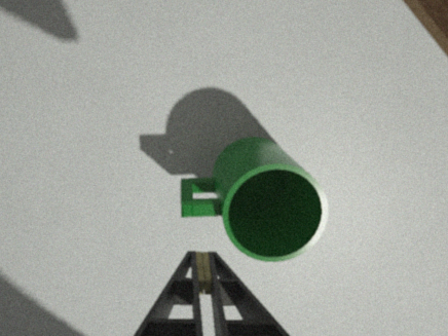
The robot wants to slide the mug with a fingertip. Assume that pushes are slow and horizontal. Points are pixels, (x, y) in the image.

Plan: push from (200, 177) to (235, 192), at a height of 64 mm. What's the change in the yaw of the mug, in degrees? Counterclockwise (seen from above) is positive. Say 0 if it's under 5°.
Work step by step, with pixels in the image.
In the image, it goes mostly right.
The center of mass is at (252, 190). Projected to the push's height, it's at (258, 202).
The push's line passes through the center of mass.
Pushing right, through the center of mass, slides it with almost no turn.
Answer: 0
